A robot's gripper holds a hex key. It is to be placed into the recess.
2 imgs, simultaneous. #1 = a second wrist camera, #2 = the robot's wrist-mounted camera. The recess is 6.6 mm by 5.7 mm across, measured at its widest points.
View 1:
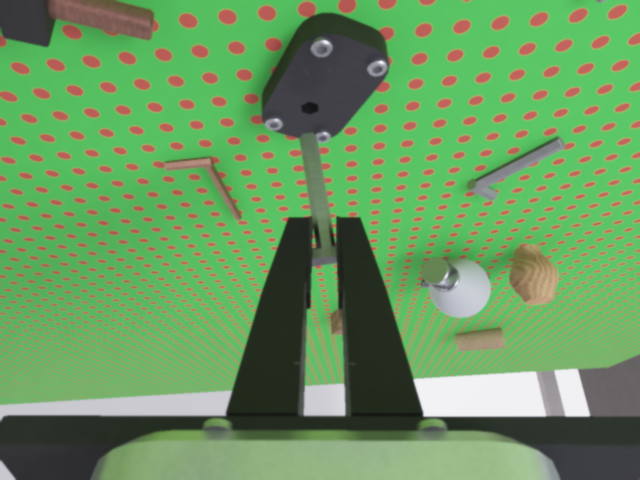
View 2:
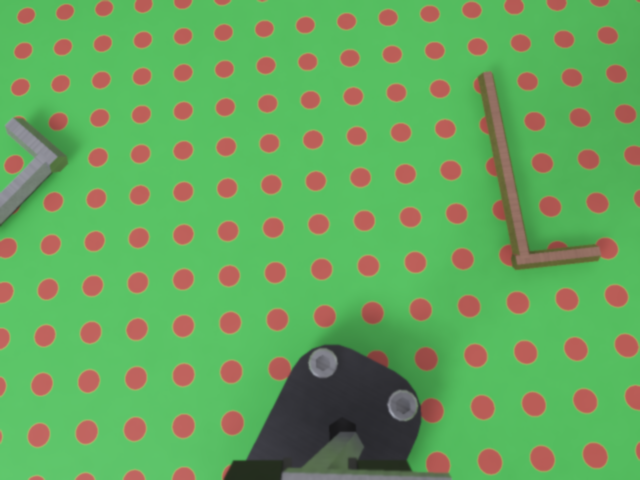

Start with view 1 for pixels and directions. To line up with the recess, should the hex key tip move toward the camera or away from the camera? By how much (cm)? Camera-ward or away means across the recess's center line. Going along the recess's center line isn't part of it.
away, 0.05 cm

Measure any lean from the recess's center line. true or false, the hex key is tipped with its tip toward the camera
true

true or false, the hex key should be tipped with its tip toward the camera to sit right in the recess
false
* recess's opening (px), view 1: (309, 108)
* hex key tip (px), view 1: (307, 136)
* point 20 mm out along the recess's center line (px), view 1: (312, 157)
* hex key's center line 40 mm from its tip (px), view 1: (326, 250)
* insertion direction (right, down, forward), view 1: [-0.05, -0.90, 0.43]
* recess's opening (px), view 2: (342, 433)
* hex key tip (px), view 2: (348, 446)
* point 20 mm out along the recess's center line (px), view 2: (342, 451)
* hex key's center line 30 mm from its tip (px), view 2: (326, 476)
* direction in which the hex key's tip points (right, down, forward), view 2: [0.15, 0.27, 0.95]
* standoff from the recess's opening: 1.20 cm
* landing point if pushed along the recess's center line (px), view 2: (348, 435)
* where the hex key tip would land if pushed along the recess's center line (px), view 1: (306, 107)

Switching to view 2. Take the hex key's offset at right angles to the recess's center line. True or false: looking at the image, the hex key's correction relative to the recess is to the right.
False

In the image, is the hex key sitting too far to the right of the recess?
Yes

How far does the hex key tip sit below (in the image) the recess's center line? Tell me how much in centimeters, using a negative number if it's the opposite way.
+0.05
